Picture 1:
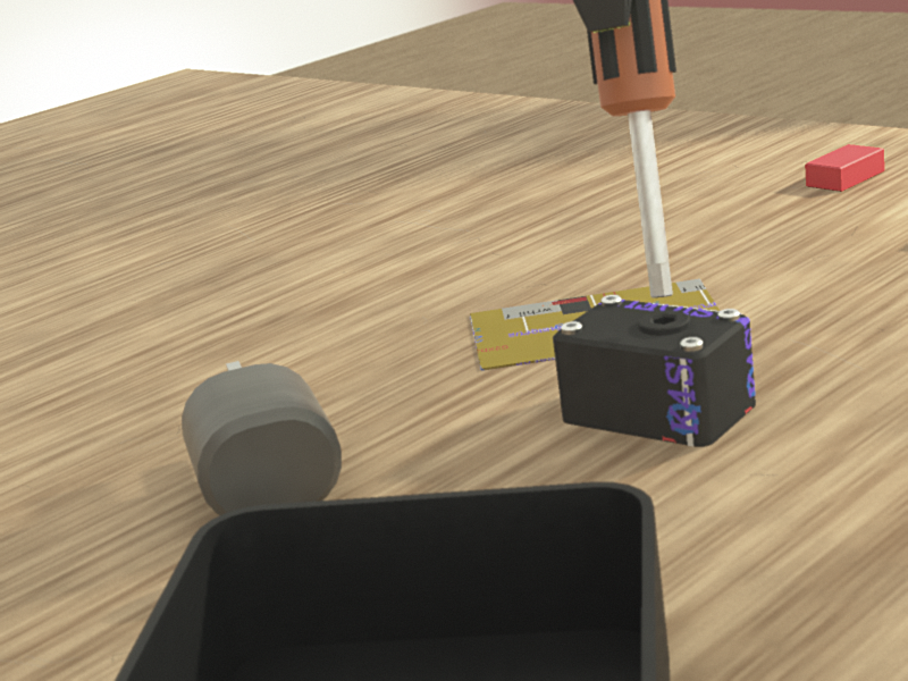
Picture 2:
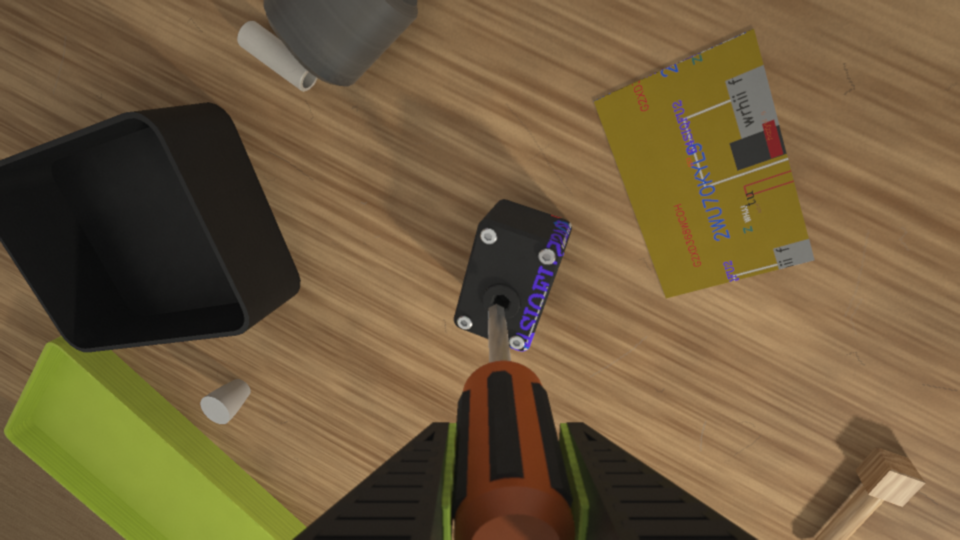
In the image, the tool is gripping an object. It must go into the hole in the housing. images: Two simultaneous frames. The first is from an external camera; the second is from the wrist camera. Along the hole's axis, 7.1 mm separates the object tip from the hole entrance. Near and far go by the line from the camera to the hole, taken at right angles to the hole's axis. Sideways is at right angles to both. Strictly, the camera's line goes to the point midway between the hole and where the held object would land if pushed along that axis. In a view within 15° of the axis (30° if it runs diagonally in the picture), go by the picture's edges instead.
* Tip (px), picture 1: x=661, y=296
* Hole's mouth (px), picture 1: x=663, y=319
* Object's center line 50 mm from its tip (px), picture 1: x=640, y=126
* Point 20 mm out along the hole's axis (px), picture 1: x=657, y=255
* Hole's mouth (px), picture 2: x=500, y=302
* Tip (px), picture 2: x=496, y=311
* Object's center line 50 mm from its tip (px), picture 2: x=501, y=382
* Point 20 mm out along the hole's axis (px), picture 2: x=487, y=328
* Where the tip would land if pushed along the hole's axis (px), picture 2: x=500, y=303
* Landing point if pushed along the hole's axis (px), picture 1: x=663, y=319

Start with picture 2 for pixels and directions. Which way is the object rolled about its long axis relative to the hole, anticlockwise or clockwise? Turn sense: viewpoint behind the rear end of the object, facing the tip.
Anticlockwise

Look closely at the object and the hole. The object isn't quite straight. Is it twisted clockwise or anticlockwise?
anticlockwise

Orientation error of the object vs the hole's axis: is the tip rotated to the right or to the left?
Left

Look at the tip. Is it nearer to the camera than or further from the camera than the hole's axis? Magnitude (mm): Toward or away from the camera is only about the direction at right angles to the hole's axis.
Further, 0.1 mm

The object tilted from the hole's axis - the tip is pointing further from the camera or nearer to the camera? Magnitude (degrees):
Further, 12°

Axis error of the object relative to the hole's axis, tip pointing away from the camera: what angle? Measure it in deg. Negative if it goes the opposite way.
+12

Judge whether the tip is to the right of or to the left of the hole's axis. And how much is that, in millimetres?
0.0 mm

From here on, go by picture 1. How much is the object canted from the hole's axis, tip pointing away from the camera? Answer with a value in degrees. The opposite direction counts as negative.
-17

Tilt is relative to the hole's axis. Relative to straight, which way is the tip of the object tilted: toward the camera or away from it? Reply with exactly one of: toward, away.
toward

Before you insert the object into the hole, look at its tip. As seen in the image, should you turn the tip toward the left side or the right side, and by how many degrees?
The left side, 2 degrees

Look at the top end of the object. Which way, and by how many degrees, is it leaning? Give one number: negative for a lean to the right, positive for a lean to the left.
+2°
